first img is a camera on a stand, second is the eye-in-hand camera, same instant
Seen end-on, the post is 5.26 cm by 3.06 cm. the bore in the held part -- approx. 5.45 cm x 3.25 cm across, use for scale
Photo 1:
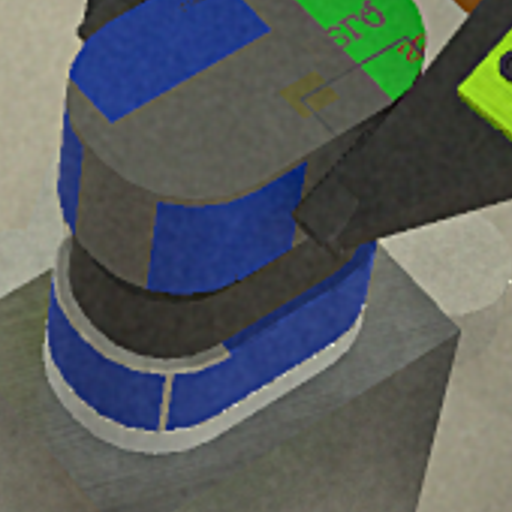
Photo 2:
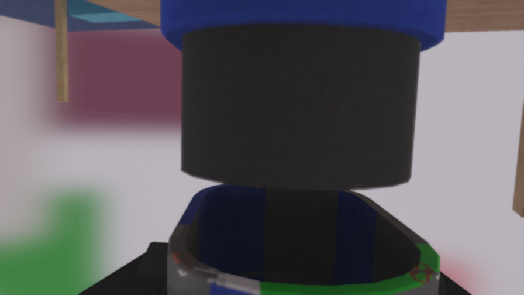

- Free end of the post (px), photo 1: [225, 189]
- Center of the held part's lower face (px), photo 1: [232, 161]
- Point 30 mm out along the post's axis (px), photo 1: [242, 78]
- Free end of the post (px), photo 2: [284, 156]
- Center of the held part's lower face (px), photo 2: [290, 213]
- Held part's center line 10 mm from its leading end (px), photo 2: [288, 269]
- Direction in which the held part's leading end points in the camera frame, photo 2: [0.03, -0.99, -0.11]
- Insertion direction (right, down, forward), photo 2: [0.03, -0.99, -0.11]
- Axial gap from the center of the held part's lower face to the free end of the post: 10.2 mm
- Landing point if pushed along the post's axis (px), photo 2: [292, 155]
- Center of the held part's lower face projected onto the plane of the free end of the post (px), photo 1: [226, 198]

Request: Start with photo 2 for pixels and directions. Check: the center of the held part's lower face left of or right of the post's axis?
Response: Right

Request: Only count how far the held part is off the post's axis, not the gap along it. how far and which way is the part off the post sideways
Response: 1.4 mm right

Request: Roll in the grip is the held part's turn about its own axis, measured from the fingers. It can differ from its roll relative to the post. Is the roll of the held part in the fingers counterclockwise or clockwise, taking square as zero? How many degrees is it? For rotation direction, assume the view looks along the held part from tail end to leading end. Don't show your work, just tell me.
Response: Clockwise, 7 degrees

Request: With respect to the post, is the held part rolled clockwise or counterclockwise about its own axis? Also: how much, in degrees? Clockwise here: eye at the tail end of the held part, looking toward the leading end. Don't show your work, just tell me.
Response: 0 degrees
